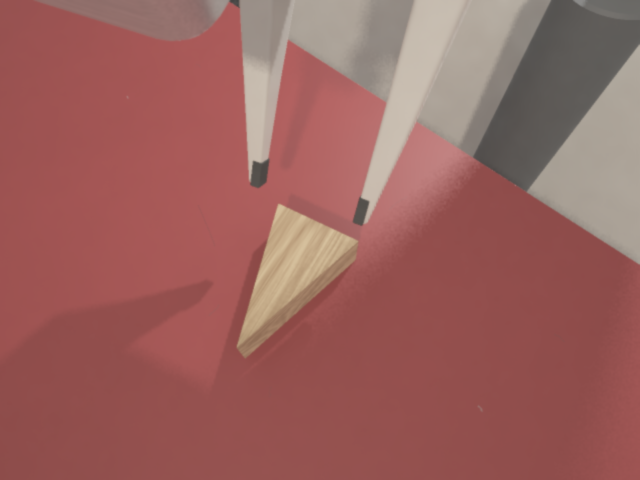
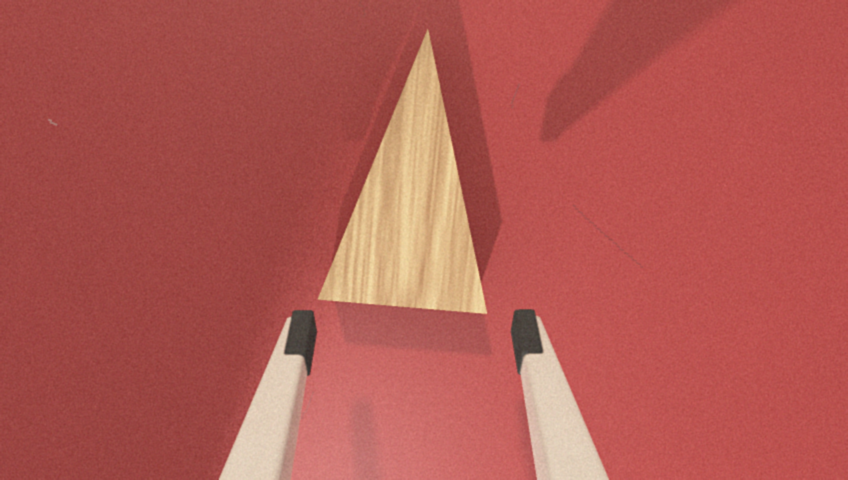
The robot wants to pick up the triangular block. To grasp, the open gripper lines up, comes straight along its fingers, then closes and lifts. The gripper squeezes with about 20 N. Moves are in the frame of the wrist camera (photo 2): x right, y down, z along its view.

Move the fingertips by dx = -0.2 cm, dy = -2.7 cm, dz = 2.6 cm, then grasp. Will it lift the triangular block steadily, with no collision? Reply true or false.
true

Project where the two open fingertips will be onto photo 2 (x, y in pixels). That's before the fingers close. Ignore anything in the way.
(325, 225) and (492, 224)

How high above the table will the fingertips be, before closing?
1.8 cm
